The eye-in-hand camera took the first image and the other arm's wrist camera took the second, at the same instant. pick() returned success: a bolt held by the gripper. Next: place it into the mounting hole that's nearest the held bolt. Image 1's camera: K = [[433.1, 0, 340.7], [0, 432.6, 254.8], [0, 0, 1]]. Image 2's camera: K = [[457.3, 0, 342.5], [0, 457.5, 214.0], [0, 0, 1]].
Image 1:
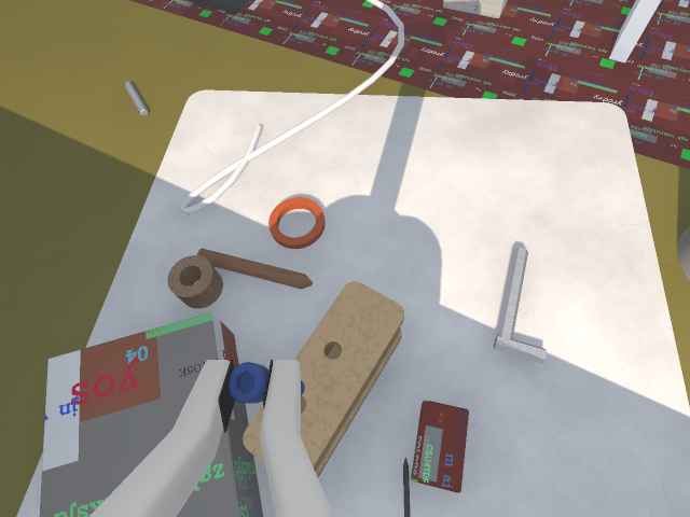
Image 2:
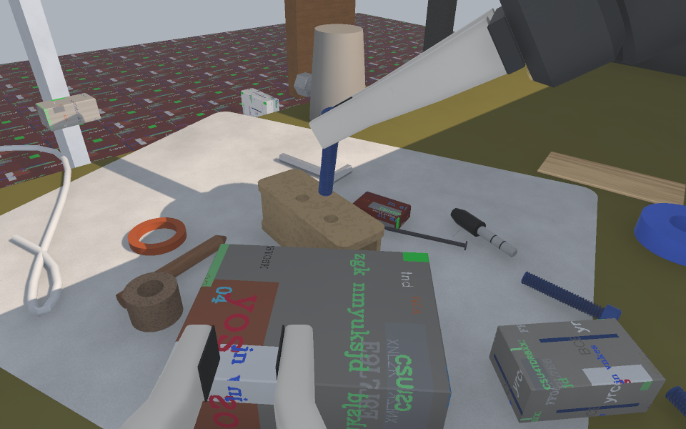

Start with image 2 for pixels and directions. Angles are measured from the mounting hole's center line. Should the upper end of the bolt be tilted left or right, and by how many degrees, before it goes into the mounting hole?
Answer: Left, 5 degrees
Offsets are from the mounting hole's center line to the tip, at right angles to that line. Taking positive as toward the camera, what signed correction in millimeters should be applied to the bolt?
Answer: +3 mm
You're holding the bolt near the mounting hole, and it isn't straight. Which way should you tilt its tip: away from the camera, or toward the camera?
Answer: toward
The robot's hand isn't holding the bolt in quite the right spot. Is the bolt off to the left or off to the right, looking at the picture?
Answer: It's off to the left.
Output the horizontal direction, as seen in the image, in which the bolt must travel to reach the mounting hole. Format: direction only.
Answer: right
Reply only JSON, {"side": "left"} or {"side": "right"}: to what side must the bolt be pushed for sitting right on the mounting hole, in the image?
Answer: {"side": "right"}
